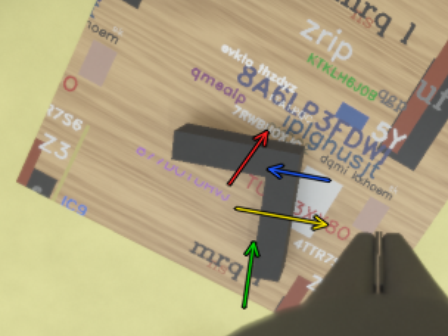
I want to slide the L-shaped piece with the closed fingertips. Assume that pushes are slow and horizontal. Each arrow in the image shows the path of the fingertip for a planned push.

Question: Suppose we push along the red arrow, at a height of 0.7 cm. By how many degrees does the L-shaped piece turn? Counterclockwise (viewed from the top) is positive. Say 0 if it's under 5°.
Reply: -25

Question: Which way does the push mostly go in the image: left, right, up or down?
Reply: up

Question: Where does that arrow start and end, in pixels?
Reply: From [229, 184] to [266, 132]
